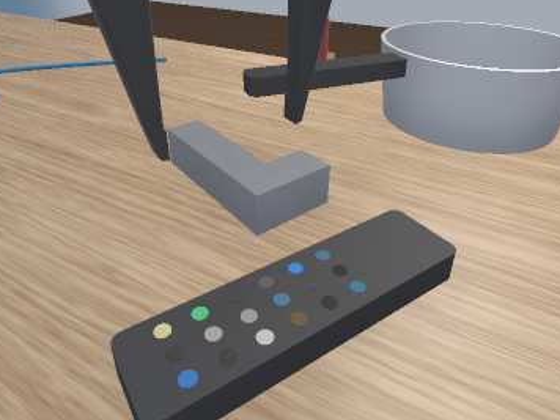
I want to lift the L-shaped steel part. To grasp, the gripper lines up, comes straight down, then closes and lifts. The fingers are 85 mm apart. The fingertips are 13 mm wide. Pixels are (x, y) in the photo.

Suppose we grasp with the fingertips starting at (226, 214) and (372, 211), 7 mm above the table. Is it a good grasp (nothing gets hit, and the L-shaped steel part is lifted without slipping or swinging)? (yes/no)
no
